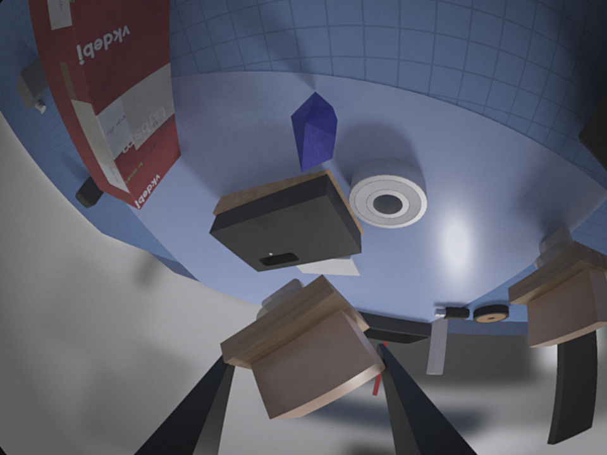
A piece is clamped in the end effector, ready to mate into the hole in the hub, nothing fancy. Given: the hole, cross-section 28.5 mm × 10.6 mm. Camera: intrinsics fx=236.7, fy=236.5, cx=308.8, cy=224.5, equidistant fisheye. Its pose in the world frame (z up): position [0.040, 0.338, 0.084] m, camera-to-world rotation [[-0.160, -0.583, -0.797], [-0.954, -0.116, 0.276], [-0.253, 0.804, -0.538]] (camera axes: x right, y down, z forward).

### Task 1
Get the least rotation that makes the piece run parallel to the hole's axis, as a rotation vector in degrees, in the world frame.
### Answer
[-31, -10, 0]

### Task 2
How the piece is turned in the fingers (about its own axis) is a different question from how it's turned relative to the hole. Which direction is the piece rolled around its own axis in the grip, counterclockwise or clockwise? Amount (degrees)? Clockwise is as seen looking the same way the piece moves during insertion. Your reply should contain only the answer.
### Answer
Counterclockwise, 30°

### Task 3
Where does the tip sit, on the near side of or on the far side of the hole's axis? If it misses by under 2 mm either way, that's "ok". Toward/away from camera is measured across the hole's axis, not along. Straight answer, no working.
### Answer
Near side

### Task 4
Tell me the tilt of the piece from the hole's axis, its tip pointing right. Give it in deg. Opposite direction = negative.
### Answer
-25

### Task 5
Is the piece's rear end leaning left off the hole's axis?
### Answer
No

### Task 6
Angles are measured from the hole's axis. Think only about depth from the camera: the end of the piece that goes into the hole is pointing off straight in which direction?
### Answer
Away from the camera

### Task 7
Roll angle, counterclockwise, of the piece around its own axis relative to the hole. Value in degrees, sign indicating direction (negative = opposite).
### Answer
-1

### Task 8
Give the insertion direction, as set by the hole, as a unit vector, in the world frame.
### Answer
[-0.06, 0.18, -0.98]

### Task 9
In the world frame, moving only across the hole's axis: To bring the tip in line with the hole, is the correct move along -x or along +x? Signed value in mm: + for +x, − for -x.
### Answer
-5.1

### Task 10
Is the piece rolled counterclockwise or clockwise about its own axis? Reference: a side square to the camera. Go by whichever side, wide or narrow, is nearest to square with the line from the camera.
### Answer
Counterclockwise

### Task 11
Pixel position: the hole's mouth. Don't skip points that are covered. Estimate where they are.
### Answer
(278, 259)

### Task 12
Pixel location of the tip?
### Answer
(281, 293)

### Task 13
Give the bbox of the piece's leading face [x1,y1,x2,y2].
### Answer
[260, 277, 303, 307]

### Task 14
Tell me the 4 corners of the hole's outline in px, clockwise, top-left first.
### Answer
(256, 259), (292, 251), (300, 260), (265, 266)

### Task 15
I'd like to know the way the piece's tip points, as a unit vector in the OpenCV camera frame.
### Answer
[-0.40, -0.53, 0.75]

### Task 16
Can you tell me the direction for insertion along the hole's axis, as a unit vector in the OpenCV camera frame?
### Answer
[0.09, -0.77, 0.63]

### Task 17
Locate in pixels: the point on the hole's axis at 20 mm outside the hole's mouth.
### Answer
(272, 287)

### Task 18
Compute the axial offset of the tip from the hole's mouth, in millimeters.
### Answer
25.8 mm

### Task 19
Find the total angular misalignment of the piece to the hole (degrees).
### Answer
32°
